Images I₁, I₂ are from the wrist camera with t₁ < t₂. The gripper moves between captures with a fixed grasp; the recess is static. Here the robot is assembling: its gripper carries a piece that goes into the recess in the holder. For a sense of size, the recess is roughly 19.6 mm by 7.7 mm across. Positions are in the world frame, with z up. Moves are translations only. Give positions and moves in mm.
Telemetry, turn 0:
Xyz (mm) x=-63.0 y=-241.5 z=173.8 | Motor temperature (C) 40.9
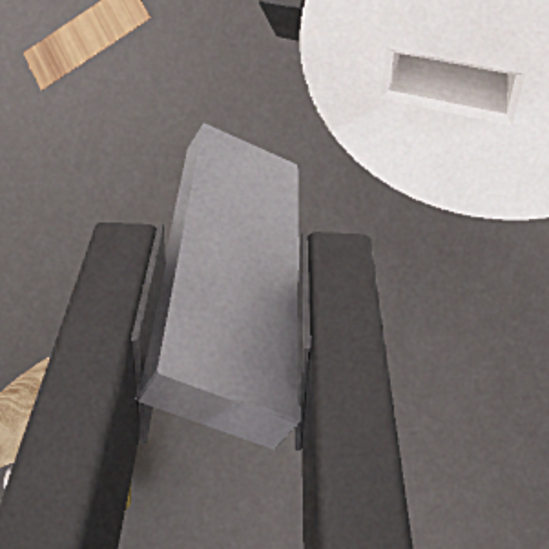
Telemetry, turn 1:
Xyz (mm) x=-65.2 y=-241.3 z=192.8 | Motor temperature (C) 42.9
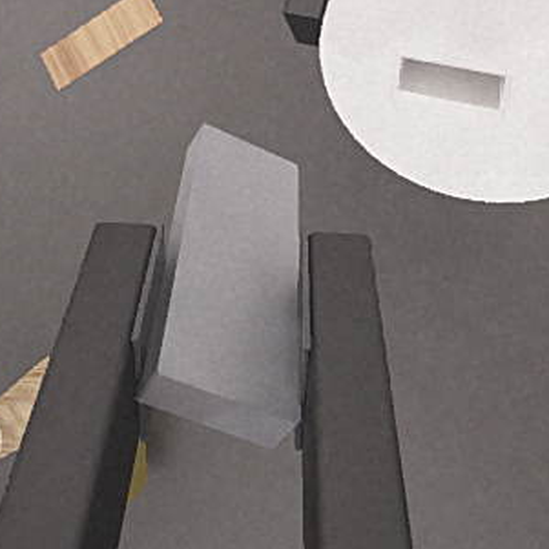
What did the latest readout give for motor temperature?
42.9 C
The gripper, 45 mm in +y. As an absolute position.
x=-65.2 y=-196.3 z=192.8
